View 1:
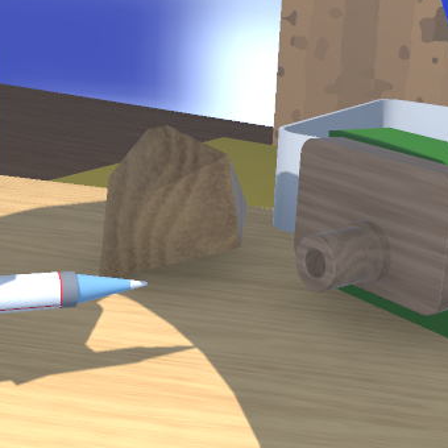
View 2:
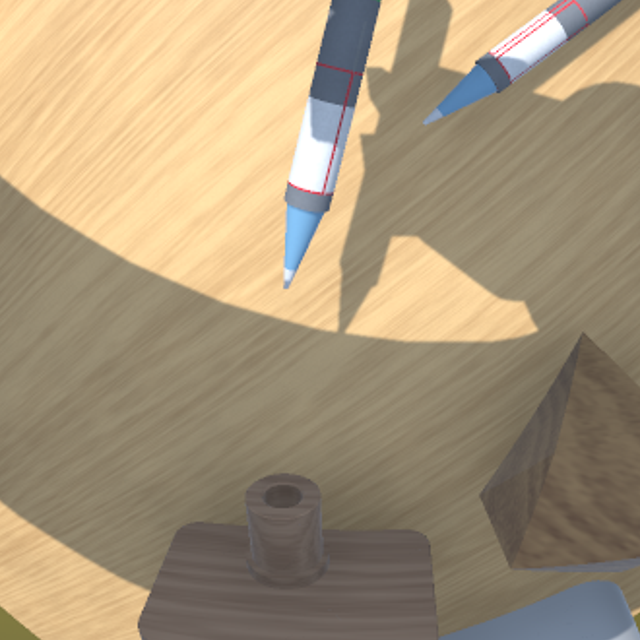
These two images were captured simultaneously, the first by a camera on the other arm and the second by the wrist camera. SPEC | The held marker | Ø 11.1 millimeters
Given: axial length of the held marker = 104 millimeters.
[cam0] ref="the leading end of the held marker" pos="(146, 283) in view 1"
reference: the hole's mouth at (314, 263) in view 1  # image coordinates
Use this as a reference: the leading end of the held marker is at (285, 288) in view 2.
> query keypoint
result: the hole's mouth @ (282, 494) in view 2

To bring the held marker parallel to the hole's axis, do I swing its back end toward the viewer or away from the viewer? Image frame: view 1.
toward
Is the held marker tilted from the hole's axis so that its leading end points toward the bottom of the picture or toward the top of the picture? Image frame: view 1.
down
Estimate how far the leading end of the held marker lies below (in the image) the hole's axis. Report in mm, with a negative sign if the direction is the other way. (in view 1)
-5.4
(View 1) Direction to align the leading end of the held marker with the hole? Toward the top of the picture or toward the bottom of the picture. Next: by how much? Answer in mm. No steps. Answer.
down, 5.4 mm
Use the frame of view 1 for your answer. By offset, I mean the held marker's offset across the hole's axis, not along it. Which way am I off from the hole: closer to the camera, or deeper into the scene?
Deeper into the scene.
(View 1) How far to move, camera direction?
3.1 mm toward the camera.
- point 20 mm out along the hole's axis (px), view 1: (273, 272)
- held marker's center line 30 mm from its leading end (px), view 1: (46, 291)
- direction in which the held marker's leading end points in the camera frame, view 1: [0.84, -0.04, 0.54]
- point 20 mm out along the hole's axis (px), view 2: (278, 441)
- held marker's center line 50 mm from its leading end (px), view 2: (334, 89)
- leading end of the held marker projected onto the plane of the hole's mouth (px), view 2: (298, 503)
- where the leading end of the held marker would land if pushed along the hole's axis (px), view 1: (306, 251)
